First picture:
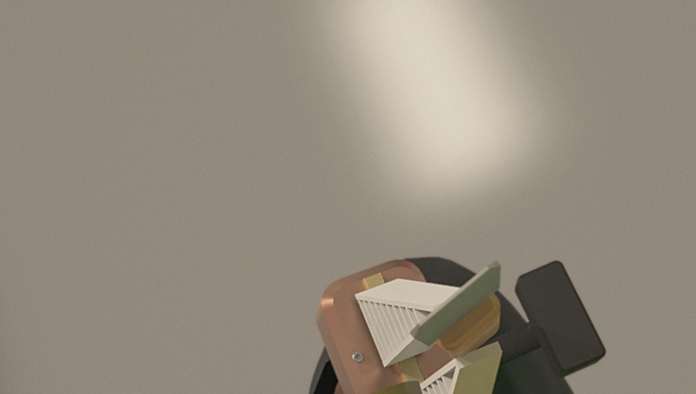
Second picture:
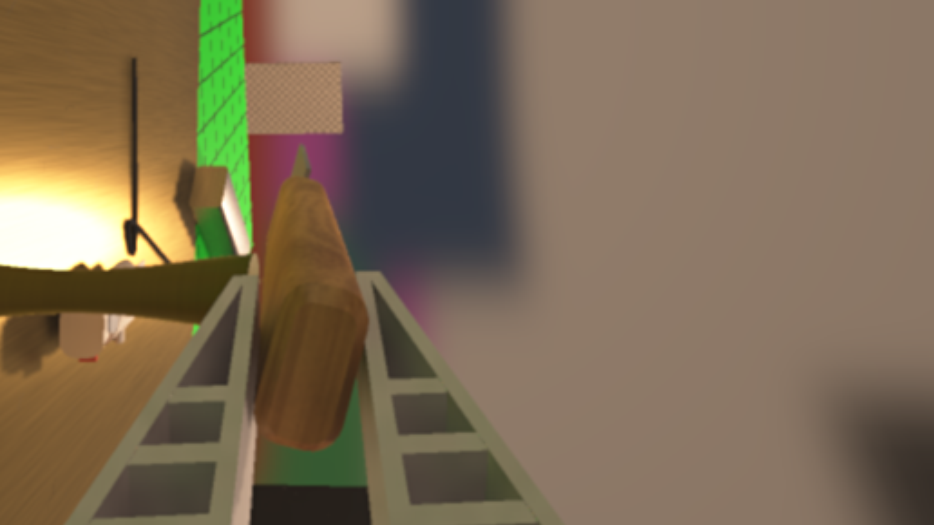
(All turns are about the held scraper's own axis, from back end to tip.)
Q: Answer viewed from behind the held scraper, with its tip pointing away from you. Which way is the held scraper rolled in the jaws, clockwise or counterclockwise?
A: clockwise
